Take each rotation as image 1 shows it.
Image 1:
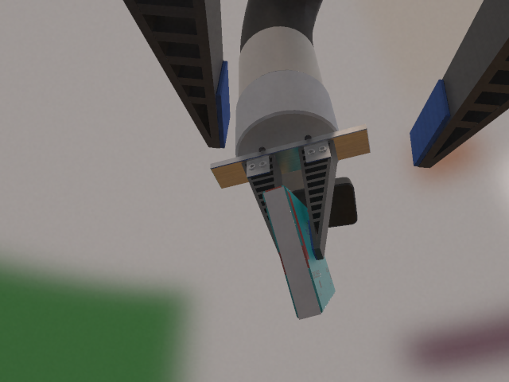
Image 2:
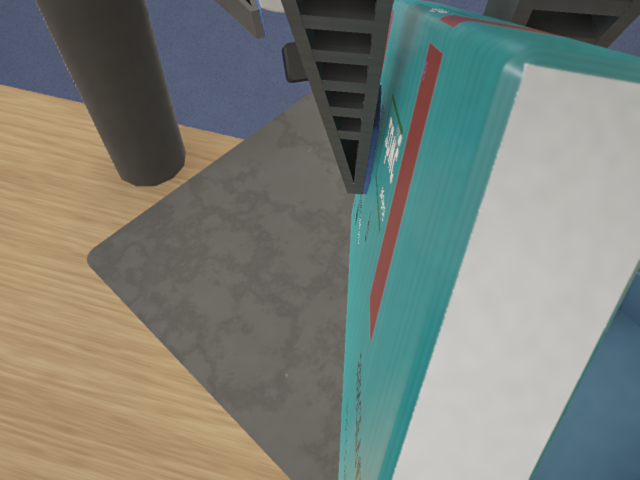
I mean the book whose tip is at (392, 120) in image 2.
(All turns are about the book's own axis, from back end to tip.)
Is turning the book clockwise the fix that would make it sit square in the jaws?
yes
